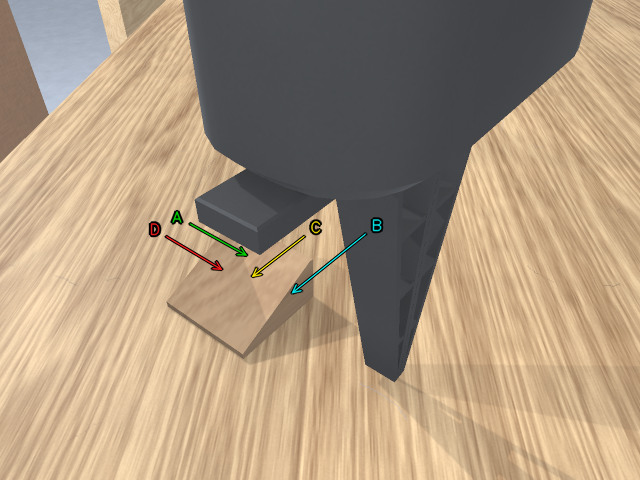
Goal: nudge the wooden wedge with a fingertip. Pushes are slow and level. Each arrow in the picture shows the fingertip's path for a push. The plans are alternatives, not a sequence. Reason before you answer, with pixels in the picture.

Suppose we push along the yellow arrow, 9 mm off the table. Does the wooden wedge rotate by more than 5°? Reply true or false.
Center of mass: (248, 281)
Path: (304, 236) to (252, 276)
The line of the push goes through the center of mass.
That leaves almost no lever to turn it.
Answer: false

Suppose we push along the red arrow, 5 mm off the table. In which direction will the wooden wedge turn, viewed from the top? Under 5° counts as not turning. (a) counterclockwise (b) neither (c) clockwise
Center of mass: (248, 281)
Path: (166, 236) to (221, 269)
The line of the push goes through the center of mass.
That leaves almost no lever to turn it.
Answer: b
